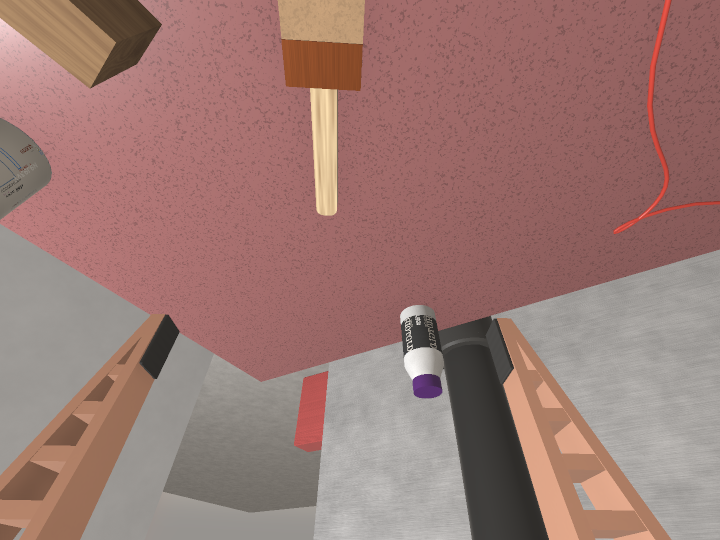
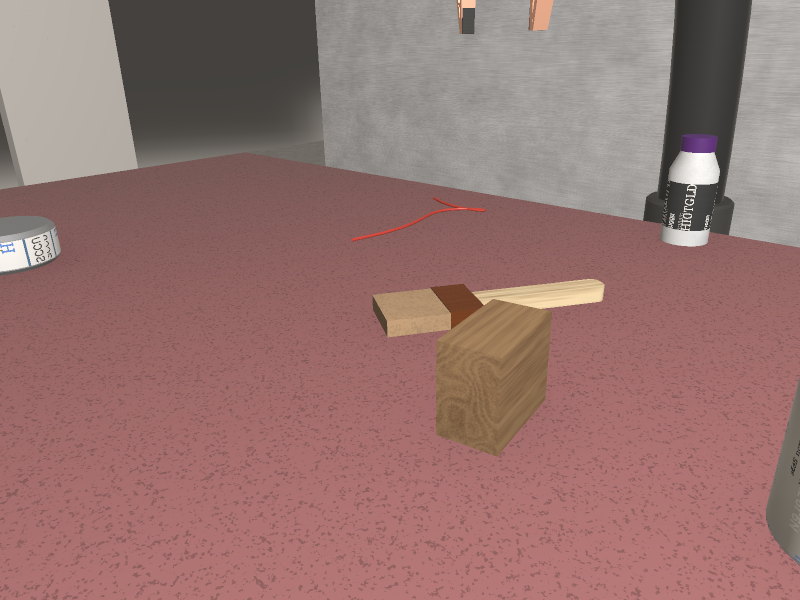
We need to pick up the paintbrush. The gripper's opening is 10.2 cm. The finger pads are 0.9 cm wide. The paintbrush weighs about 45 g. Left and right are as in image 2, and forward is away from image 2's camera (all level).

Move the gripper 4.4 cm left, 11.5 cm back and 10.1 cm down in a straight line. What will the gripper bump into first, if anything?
Nothing
